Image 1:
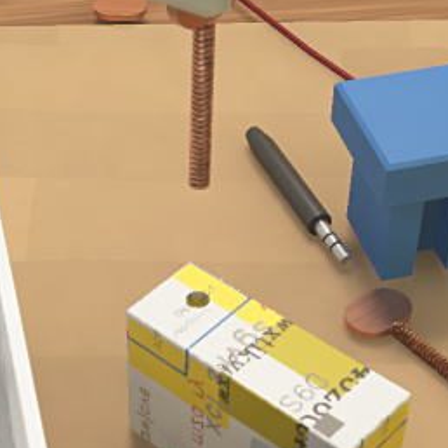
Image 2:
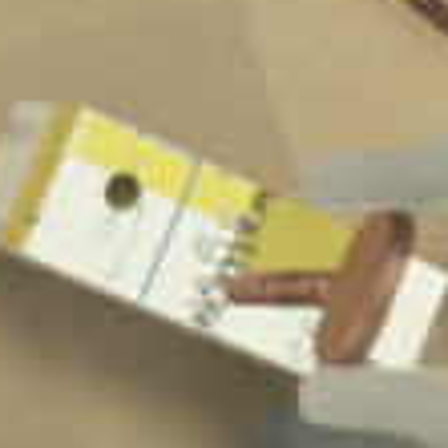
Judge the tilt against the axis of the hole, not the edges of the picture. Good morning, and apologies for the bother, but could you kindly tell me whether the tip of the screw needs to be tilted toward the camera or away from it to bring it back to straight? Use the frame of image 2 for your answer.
Toward
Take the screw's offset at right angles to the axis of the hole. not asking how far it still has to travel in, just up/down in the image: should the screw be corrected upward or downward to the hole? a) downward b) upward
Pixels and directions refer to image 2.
b
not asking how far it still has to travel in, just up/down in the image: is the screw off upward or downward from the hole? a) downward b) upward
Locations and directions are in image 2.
a
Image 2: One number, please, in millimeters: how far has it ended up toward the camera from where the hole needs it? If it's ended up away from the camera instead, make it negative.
-4.4 mm
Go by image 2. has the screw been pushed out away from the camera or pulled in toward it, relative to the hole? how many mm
pushed out away from the camera, 4.4 mm
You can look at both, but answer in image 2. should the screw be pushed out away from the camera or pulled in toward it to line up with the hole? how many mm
pulled in toward the camera, 4.4 mm
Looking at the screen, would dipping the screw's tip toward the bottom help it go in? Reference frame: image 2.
No
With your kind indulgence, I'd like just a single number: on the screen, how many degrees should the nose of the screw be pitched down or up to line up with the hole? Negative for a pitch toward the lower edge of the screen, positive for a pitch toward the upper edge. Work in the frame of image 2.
+5°
